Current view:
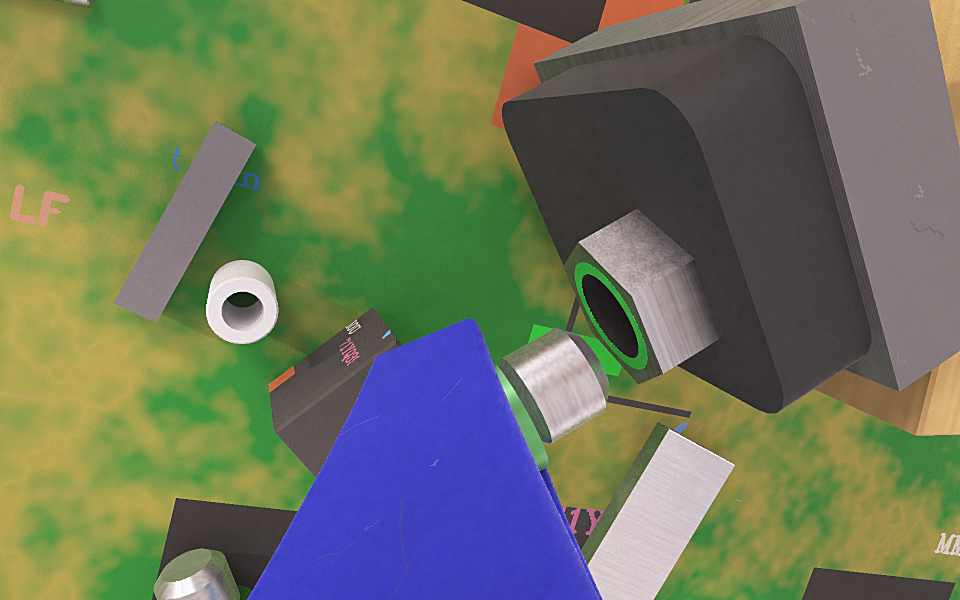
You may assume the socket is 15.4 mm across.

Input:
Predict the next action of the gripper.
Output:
Shift the gripped plug 4.7 mm toward the top of the picture and 1.3 mm away from the viewer. Then slide it straight in.
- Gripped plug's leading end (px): [590, 362]
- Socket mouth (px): [609, 316]
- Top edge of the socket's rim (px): [584, 275]
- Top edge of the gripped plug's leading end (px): [572, 334]
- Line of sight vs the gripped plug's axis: 74.8°
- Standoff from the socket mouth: 7.1 mm
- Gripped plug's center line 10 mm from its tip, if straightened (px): [535, 395]
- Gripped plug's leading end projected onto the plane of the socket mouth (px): [627, 340]
